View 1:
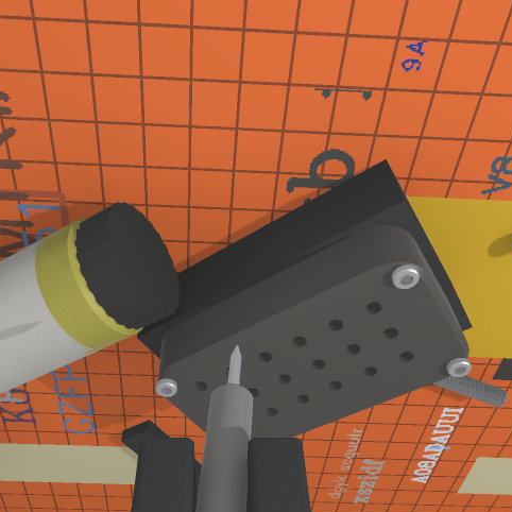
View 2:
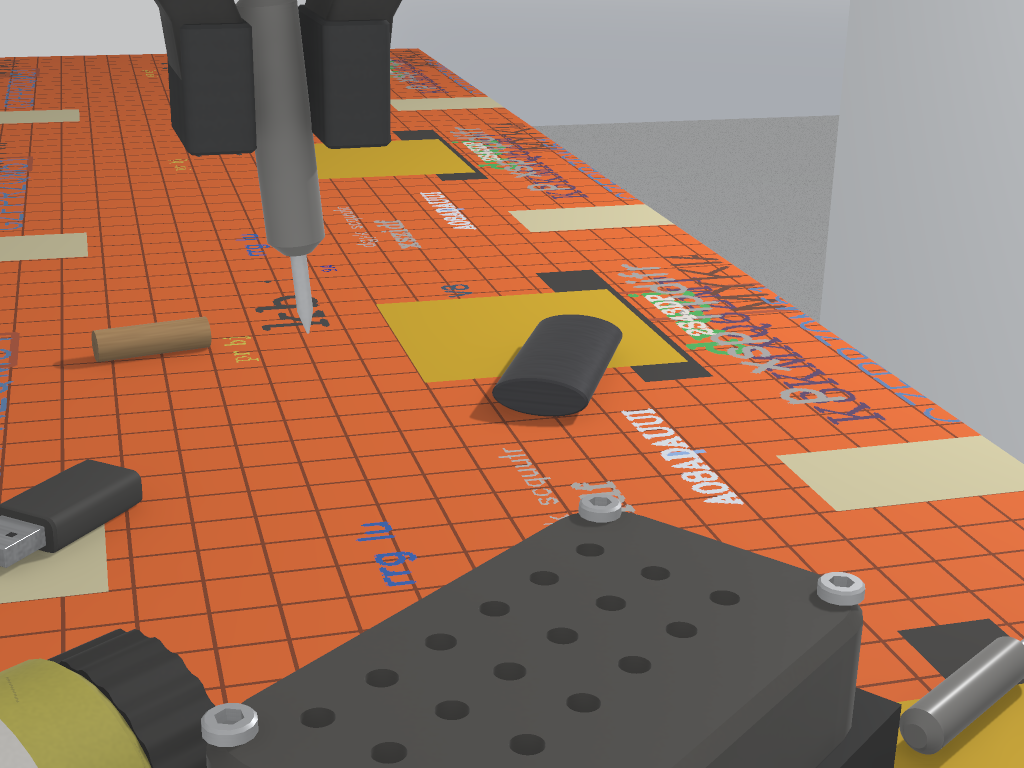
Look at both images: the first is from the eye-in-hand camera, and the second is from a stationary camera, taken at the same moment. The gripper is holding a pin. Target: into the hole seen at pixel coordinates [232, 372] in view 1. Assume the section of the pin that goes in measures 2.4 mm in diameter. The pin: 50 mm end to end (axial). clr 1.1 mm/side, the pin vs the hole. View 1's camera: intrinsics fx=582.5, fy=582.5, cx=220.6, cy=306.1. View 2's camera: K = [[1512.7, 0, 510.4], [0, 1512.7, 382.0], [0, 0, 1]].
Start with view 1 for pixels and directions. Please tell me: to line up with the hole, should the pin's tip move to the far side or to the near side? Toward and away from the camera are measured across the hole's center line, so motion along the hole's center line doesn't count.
Far side

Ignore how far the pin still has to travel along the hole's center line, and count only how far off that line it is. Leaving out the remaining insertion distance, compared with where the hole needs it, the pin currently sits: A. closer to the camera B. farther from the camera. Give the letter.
A

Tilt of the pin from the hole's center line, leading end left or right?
Right

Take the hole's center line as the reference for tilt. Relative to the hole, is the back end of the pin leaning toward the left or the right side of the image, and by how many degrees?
Toward the left side, 5 degrees

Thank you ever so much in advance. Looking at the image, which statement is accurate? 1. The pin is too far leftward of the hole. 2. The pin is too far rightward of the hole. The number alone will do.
2
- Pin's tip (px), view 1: [237, 345]
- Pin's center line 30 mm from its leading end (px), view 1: [225, 464]
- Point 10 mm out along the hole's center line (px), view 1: [232, 397]
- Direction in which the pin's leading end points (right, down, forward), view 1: [0.09, -0.66, 0.74]
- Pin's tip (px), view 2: [308, 333]
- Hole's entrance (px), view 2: [381, 678]
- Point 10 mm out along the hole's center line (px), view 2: [381, 610]
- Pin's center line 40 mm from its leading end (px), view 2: [274, 63]
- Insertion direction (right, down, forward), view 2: [-0.02, 0.94, 0.35]
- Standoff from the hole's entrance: 32.7 mm
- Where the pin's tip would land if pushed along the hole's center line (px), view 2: [314, 531]
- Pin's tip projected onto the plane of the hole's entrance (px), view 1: [234, 255]
